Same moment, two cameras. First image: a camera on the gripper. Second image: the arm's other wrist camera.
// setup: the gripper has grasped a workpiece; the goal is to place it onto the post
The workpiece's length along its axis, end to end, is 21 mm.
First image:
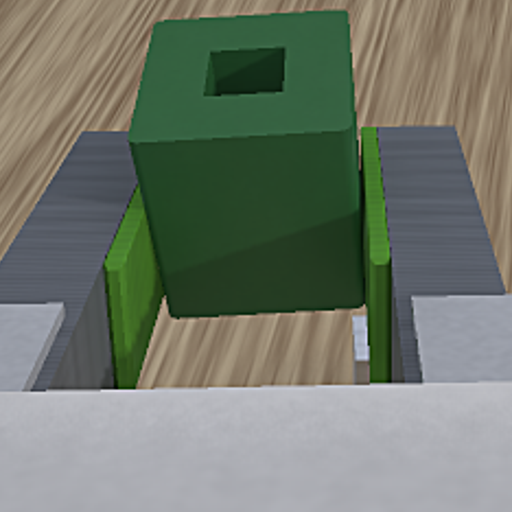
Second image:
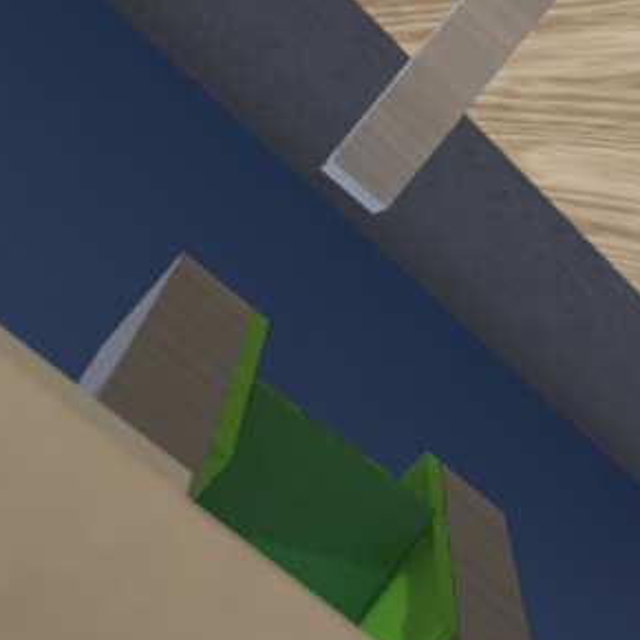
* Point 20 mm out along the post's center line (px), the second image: [203, 371]
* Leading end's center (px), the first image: [271, 246]
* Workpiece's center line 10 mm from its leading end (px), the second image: [258, 530]
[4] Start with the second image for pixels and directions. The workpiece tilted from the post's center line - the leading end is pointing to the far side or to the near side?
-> Near side
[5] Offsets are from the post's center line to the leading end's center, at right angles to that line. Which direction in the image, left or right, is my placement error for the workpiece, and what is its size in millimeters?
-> Right, 11 mm
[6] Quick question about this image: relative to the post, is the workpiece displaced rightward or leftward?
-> It's displaced rightward.
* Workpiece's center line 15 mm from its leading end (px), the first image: [253, 124]
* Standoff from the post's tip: 17 mm
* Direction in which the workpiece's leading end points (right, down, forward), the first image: [0.06, 0.80, 0.60]
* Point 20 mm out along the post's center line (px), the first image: [384, 203]
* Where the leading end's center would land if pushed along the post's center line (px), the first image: [279, 360]
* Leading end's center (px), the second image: [330, 432]
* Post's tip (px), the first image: [381, 336]
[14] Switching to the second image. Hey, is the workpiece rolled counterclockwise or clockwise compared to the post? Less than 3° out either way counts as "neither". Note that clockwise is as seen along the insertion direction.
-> neither
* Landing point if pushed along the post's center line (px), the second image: [458, 270]
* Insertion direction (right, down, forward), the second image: [0.62, -0.78, 0.12]
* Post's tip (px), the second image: [353, 188]
